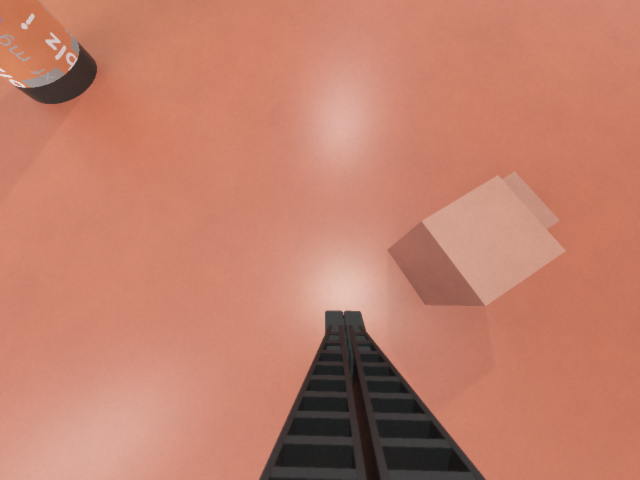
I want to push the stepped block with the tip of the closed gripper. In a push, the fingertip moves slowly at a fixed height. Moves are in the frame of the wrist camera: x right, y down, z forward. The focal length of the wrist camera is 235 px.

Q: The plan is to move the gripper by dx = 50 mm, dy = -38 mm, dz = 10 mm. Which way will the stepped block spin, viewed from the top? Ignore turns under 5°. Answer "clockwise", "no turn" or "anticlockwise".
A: clockwise

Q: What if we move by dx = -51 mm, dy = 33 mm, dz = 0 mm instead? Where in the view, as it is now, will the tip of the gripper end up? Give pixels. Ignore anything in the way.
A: [246, 384]

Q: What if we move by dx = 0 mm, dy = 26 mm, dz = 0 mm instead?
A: [342, 369]
